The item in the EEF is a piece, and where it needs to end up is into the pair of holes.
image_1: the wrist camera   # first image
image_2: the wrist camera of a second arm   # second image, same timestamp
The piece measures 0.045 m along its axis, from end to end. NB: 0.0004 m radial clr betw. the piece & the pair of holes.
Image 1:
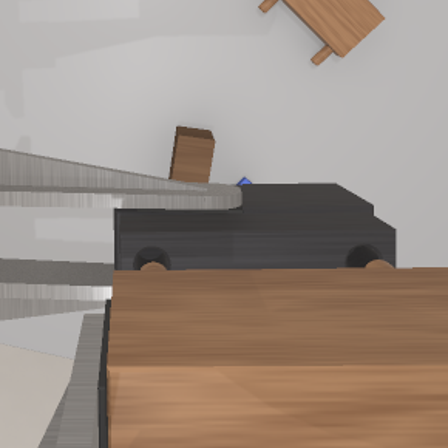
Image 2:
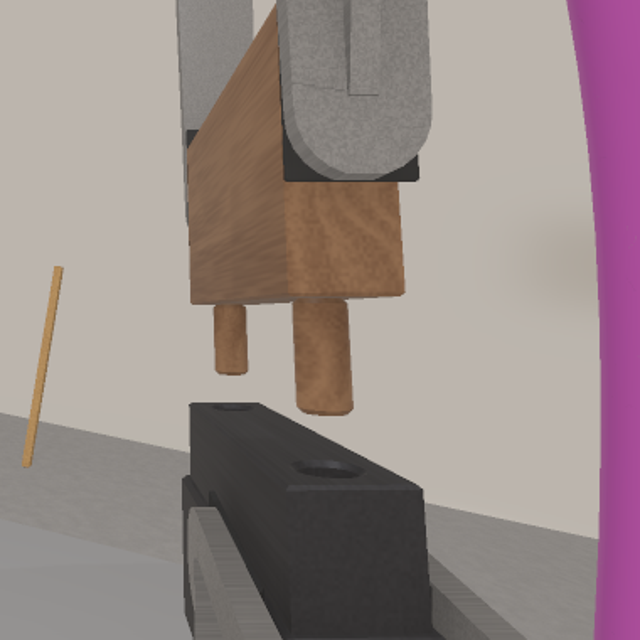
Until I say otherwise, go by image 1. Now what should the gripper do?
It's lined up and straight, so push it straight in.
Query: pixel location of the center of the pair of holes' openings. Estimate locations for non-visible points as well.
[257, 263]
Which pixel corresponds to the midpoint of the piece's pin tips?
[264, 274]
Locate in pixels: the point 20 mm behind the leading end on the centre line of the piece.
[294, 320]
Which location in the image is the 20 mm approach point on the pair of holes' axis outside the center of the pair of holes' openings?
[283, 304]
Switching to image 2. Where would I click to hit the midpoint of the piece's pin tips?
[266, 388]
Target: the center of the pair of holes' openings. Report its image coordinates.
[268, 430]
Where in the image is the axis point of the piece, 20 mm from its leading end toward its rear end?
[261, 255]
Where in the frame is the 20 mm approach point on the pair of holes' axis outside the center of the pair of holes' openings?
[263, 295]
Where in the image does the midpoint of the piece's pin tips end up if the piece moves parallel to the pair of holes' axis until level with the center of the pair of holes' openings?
[268, 430]
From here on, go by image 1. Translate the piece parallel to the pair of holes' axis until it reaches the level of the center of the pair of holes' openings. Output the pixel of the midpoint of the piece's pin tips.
[257, 263]
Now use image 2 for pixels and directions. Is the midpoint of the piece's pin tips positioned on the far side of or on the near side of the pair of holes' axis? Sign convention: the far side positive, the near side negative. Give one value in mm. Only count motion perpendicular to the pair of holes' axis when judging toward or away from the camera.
0.0
